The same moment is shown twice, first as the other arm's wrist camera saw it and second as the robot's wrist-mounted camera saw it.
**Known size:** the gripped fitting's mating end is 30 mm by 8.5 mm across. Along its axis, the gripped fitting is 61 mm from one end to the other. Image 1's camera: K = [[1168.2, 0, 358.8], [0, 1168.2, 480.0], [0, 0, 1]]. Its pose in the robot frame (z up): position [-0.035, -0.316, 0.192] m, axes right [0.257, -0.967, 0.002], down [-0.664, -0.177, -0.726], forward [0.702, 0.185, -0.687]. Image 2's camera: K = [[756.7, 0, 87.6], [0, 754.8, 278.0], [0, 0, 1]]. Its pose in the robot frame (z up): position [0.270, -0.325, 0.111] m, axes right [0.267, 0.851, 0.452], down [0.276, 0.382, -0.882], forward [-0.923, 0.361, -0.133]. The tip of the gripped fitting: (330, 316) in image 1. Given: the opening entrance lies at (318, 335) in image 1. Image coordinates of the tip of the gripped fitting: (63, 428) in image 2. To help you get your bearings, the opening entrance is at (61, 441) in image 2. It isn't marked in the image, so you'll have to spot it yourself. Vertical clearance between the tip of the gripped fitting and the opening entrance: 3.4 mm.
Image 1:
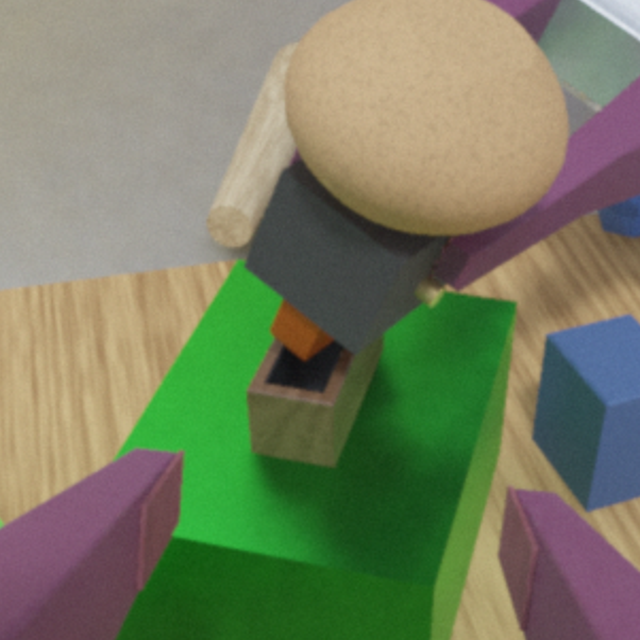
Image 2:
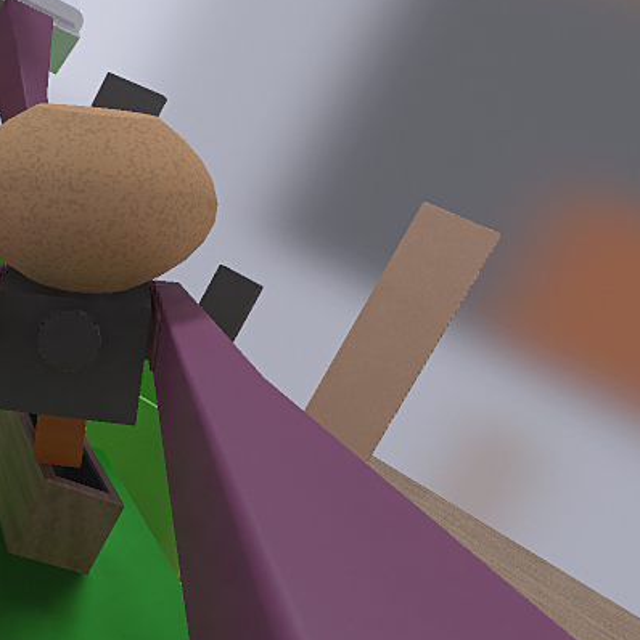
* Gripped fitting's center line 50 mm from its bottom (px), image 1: (438, 93)
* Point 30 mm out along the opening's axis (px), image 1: (315, 194)
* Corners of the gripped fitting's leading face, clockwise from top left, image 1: (270, 334), (354, 276), (385, 301), (304, 361)
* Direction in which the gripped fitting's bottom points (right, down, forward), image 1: [-0.36, 0.61, 0.70]
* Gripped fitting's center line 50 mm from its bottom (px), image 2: (91, 175)
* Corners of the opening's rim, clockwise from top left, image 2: (23, 399), (65, 414), (107, 491), (57, 475)
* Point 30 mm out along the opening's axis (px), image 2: (130, 310)
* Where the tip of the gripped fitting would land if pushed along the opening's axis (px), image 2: (56, 443)
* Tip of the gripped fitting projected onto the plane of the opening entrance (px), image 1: (330, 331)

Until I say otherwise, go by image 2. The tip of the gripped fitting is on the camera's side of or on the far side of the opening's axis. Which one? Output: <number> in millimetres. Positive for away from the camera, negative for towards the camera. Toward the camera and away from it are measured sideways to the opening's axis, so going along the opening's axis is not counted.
-2.5

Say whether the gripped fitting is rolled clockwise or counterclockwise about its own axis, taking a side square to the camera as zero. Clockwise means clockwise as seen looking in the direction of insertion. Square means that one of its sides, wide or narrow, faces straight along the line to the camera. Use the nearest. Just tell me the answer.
Clockwise

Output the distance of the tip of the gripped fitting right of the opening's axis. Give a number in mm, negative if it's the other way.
-0.8

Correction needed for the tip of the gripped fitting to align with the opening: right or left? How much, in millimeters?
Right, 0.8 mm

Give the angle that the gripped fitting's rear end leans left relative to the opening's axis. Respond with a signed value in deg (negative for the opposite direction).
+19

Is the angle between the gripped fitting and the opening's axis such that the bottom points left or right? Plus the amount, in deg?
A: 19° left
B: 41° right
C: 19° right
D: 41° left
C

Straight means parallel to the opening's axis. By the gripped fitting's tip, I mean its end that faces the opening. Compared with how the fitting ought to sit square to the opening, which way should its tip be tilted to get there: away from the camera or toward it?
Toward it

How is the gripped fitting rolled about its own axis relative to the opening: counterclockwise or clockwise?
Clockwise
